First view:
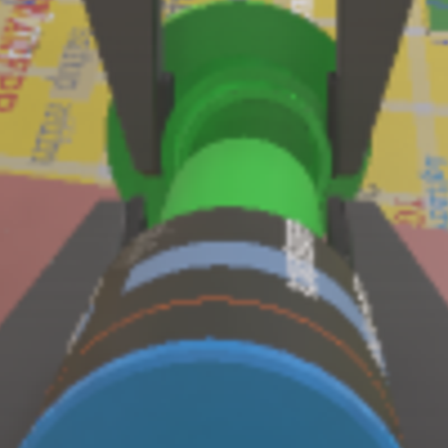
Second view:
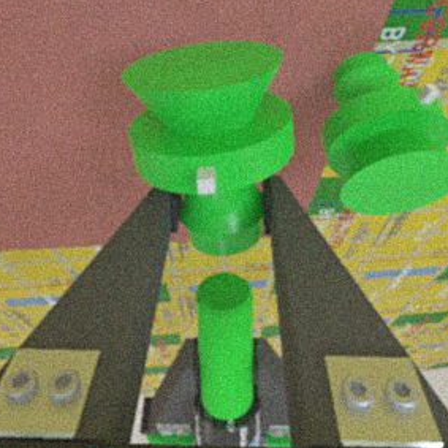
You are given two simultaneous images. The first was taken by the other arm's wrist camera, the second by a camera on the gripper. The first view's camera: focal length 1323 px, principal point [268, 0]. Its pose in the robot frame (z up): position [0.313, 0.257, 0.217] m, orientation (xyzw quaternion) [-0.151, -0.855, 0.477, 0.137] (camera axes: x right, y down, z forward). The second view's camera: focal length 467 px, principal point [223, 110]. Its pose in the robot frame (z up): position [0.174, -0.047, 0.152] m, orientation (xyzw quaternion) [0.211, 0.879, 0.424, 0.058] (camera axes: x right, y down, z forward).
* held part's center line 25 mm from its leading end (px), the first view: [243, 141]
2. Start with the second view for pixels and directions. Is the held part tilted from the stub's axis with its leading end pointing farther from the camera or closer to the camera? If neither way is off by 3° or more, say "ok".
ok
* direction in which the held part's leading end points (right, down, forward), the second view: [0.12, 0.92, 0.39]
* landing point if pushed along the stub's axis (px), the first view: [251, 202]
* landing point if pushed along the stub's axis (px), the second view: [227, 292]
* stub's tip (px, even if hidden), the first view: [242, 210]
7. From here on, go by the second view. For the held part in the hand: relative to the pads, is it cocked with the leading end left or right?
right
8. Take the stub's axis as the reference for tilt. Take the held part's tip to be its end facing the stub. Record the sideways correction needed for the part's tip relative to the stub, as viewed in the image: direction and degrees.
Left, 5°
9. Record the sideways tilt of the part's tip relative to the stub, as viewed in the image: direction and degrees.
Right, 5°
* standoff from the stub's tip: 28.8 mm
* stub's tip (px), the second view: [224, 290]
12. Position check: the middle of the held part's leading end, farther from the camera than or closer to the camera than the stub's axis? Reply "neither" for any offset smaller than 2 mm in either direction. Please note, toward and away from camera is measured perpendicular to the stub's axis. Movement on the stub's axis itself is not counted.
neither
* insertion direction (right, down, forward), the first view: [0.00, 0.07, -1.00]
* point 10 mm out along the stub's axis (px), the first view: [244, 195]
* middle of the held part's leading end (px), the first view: [254, 164]
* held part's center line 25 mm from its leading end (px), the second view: [217, 171]
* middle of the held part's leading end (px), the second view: [226, 232]
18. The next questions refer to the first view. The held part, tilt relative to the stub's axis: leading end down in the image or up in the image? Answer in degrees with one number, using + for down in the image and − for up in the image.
-1
